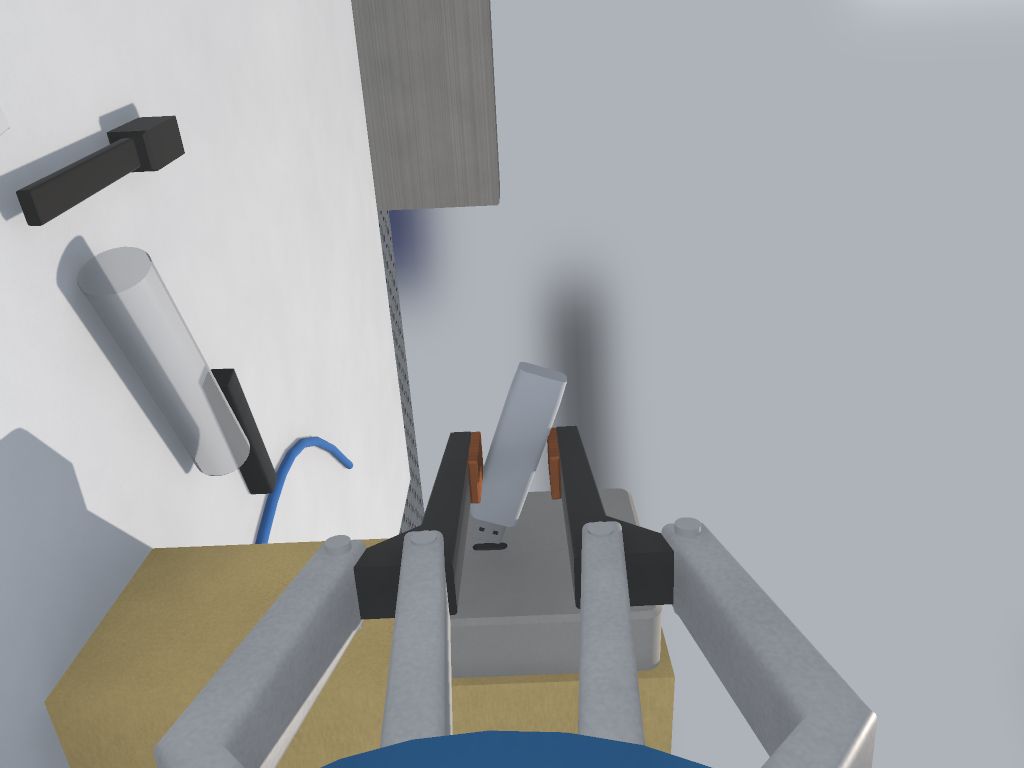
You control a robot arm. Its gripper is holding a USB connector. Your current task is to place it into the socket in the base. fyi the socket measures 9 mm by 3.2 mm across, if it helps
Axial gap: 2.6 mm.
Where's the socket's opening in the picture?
(490, 546)

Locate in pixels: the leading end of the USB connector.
(485, 538)

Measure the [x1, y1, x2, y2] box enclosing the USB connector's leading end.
[469, 532, 500, 544]

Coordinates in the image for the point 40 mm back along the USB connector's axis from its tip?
(532, 403)

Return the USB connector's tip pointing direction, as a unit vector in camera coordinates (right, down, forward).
[-0.29, 0.87, 0.39]

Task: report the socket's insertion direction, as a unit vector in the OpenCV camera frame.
[0.05, 0.91, 0.41]

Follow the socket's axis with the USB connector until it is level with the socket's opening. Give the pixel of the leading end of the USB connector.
(485, 546)

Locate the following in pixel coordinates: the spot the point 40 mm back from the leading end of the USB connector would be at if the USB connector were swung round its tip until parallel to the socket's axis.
(474, 396)

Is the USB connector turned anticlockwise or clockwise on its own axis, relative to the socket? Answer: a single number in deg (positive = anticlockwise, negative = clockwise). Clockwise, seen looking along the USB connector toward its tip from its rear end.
0

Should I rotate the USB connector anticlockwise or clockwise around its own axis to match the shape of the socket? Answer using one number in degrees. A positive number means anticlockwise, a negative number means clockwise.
0

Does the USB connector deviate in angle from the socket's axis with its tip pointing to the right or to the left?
left

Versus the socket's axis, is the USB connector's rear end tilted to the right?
yes

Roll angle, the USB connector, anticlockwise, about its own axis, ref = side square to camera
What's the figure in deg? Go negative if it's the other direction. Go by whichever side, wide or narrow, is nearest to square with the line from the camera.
10
